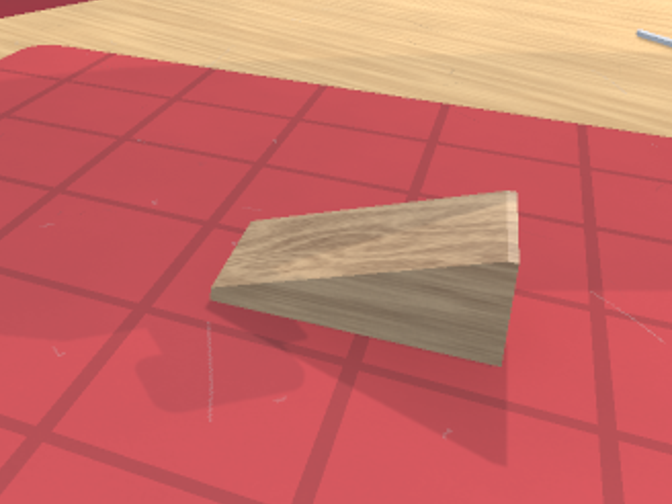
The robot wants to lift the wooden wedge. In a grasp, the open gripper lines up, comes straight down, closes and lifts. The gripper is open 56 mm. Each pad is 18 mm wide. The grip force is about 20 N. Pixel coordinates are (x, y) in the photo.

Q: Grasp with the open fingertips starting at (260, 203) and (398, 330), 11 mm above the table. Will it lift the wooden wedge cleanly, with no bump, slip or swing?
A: No.
